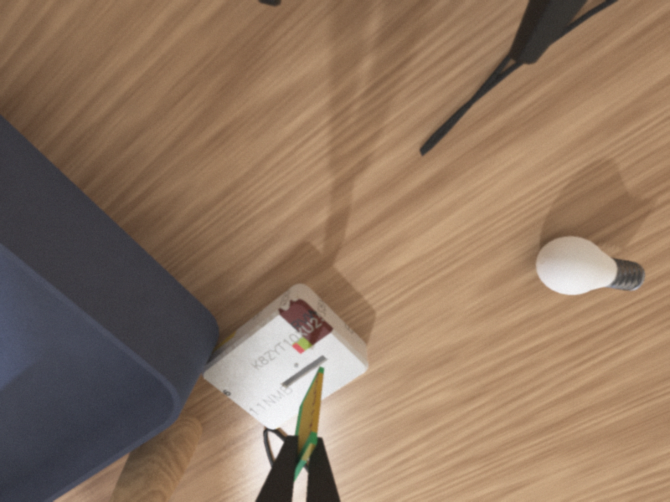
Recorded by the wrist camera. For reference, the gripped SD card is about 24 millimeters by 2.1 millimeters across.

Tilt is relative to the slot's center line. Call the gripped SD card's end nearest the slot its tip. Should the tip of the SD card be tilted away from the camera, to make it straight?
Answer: Yes
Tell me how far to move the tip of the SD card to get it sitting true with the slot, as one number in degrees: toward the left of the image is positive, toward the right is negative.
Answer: 1.9°
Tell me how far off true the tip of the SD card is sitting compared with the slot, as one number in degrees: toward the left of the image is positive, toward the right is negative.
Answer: -1.9°
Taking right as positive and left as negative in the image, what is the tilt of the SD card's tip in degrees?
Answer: 1.9°
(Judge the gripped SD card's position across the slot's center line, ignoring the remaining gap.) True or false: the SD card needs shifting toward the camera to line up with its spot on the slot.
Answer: False
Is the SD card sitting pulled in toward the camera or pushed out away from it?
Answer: Pulled in toward the camera, 5 mm.
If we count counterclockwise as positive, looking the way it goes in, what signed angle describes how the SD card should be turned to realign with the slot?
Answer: -27.5°
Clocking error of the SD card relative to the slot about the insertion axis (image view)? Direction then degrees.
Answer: CCW 27.5 deg
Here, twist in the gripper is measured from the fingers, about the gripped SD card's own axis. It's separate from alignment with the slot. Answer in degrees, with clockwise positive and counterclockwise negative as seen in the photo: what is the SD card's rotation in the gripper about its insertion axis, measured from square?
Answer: +16.2°
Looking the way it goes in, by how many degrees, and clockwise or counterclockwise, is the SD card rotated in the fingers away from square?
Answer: It's rotated 16.2° clockwise away from square.
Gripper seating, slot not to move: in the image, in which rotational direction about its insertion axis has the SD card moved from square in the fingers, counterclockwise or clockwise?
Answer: Clockwise
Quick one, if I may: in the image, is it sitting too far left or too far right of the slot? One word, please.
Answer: right
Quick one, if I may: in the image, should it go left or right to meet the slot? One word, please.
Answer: left
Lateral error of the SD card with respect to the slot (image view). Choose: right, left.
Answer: Right
